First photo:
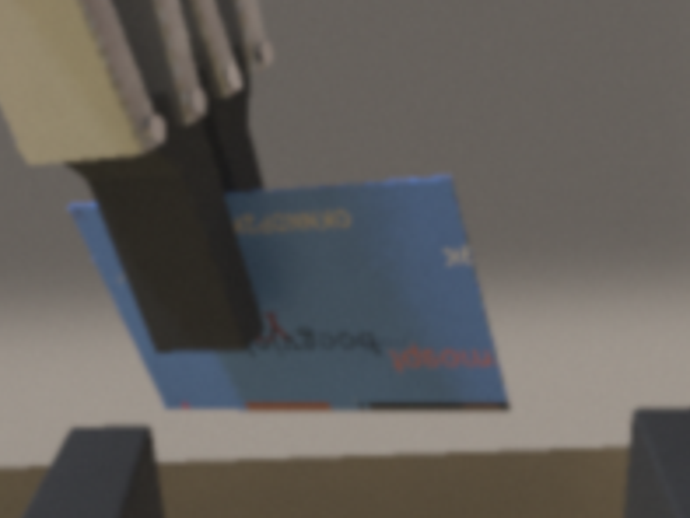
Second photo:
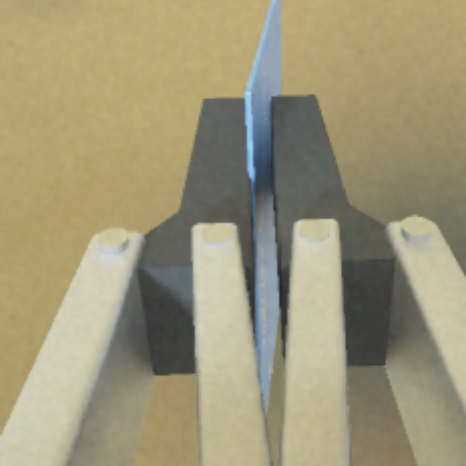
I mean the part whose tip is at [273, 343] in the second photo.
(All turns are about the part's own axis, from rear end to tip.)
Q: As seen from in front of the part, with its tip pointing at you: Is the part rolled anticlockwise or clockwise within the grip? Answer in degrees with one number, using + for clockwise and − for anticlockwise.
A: -7.7
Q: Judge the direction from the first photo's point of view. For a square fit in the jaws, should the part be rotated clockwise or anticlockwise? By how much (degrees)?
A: 7.7 degrees clockwise
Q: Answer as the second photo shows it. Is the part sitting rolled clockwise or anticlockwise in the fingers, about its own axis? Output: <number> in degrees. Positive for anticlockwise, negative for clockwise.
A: -7.7
